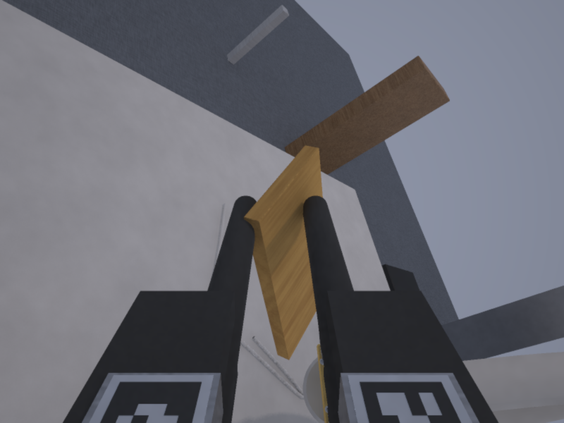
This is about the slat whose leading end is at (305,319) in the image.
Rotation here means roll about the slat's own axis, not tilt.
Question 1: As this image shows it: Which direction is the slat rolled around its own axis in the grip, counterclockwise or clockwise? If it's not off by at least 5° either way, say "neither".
clockwise

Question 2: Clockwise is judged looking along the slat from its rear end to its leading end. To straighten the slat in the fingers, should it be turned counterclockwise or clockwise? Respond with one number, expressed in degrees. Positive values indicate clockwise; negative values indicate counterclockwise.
-29

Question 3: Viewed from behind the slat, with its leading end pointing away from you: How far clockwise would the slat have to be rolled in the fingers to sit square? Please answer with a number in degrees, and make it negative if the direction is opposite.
-29
